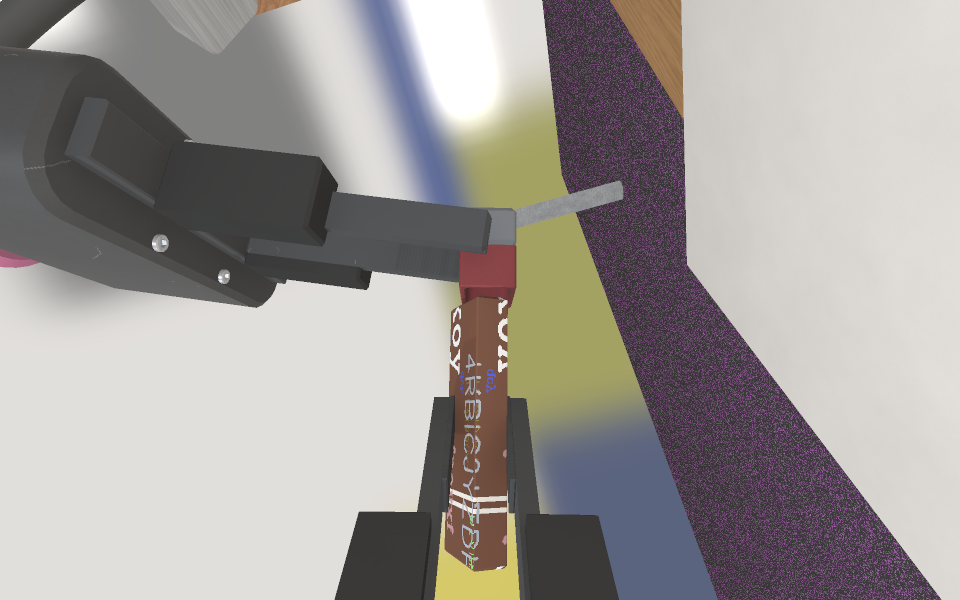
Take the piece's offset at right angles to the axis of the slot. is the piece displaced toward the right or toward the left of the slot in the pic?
toward the left
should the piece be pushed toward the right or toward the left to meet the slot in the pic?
toward the right
